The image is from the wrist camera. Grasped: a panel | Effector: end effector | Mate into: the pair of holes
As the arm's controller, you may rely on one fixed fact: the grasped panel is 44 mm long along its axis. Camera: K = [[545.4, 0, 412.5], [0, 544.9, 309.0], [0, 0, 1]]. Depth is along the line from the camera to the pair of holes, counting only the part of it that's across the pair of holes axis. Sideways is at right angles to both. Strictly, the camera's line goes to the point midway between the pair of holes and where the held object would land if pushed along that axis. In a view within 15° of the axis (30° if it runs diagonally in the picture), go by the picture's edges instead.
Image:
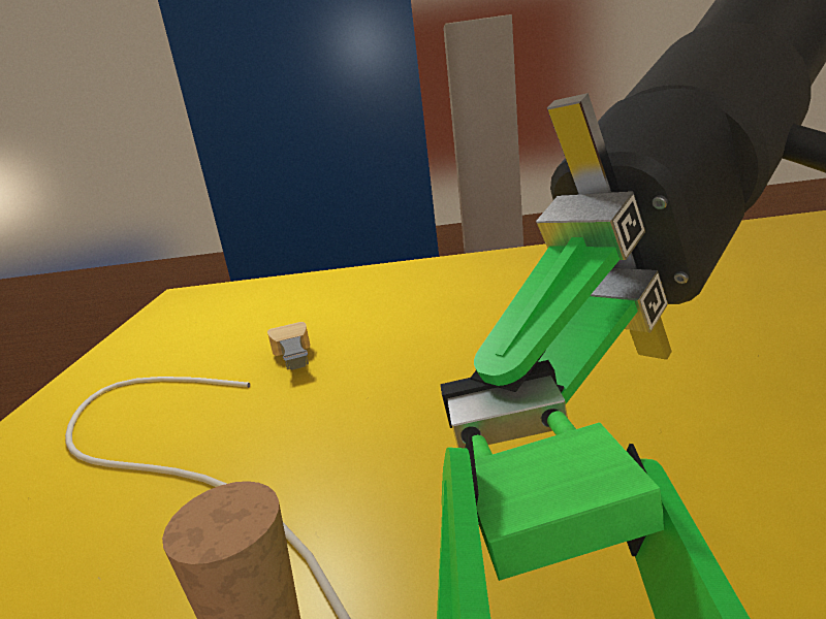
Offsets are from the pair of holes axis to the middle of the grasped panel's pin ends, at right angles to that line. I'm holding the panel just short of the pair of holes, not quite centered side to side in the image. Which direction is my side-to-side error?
Rightward.

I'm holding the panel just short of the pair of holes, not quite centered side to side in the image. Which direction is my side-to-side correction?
Leftward.

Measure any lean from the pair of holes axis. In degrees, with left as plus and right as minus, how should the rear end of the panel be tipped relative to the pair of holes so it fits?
+6°

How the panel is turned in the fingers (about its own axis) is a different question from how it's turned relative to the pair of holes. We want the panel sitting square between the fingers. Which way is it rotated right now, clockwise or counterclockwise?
Right now it's rotated counterclockwise, by 19°.

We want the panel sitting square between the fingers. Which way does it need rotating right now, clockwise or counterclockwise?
It needs rotating clockwise, by 19°.

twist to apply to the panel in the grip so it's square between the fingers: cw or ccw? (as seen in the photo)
cw
